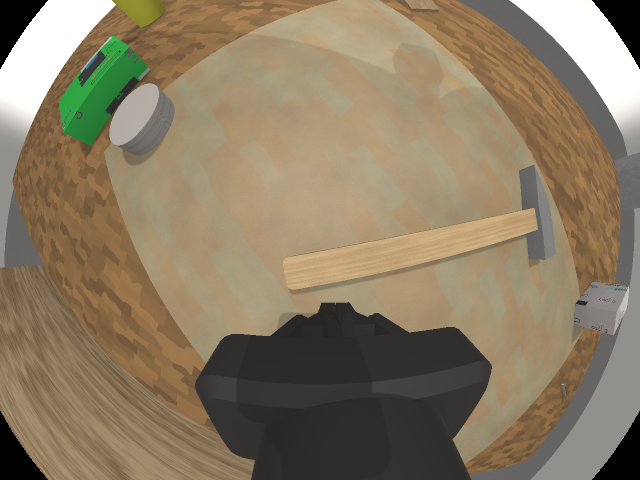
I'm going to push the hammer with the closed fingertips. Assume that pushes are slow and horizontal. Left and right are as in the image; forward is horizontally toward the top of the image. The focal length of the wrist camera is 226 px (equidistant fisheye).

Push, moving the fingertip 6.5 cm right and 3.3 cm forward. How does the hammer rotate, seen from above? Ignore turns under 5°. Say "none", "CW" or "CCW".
none
